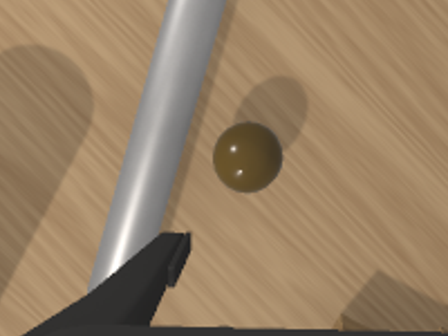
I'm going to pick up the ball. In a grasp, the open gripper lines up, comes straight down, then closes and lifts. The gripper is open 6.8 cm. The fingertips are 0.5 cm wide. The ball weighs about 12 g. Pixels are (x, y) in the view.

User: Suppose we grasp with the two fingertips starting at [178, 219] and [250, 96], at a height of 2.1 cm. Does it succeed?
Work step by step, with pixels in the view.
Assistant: Way in: clear.
The fingers overlap it by 0.8 cm from their tips.
They only catch its edge, so the first finger pushes it aside.
Answer: No
